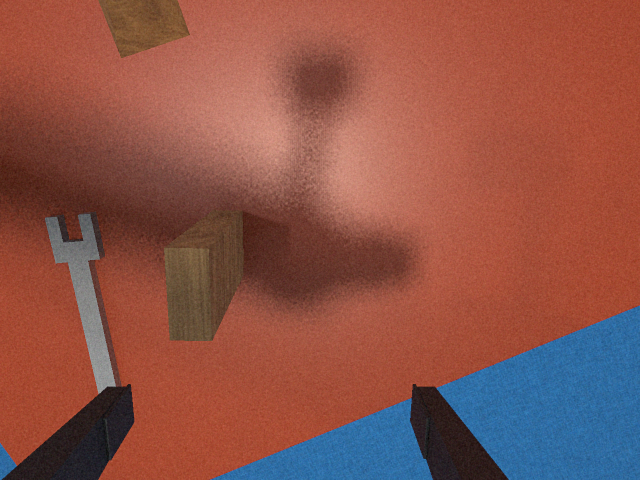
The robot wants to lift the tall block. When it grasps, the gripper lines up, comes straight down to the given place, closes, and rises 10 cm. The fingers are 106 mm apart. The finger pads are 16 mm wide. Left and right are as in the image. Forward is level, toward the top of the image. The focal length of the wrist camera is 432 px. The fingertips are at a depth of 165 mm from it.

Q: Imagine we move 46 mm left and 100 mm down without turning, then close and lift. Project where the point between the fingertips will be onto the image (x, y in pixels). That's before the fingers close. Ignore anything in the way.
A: [209, 305]

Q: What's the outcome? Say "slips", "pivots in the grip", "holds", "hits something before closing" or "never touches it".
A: holds

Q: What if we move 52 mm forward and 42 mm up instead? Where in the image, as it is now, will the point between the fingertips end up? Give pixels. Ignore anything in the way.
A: [255, 322]

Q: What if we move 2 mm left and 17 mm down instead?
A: [272, 377]

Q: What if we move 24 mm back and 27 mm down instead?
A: [279, 414]
